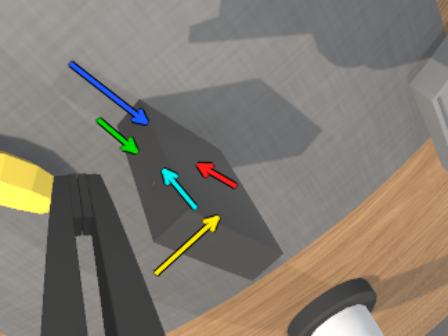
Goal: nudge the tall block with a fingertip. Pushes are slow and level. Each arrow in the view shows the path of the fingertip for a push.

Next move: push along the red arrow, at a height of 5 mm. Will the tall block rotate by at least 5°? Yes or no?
No
